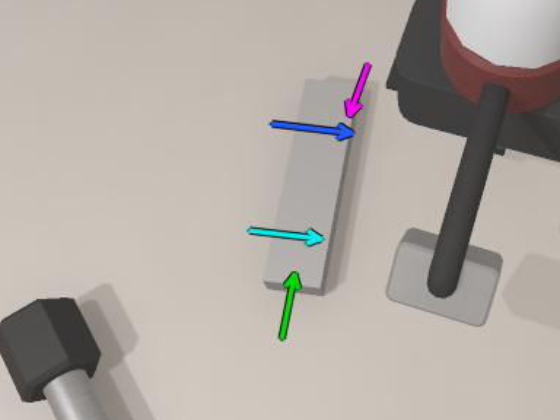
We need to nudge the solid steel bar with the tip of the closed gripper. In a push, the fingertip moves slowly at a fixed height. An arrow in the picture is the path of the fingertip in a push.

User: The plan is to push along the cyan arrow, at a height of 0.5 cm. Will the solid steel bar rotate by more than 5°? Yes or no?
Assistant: Yes
